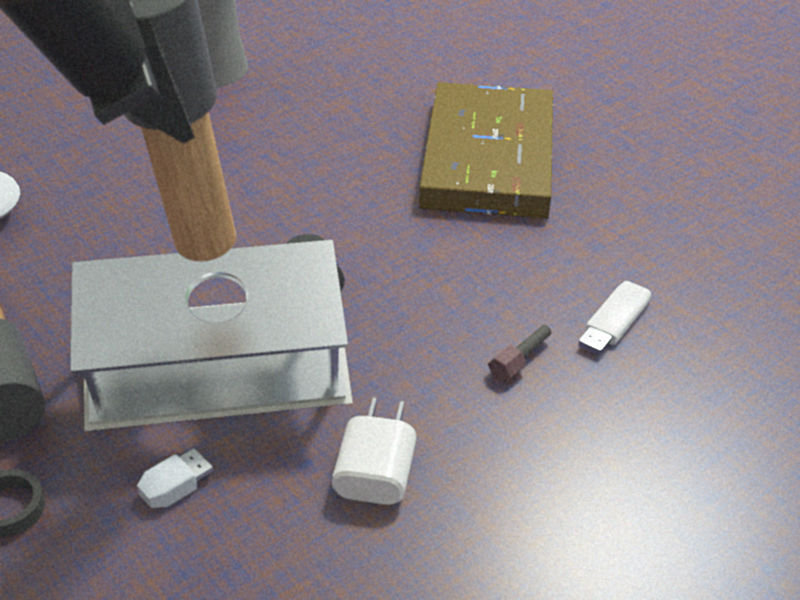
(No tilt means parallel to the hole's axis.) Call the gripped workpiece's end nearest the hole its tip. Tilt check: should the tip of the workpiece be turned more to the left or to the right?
left
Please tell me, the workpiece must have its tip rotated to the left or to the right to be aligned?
To the left.
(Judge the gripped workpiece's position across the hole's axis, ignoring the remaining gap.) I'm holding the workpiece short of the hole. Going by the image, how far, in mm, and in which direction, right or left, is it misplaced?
1 mm, left
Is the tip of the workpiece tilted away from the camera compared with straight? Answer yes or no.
no
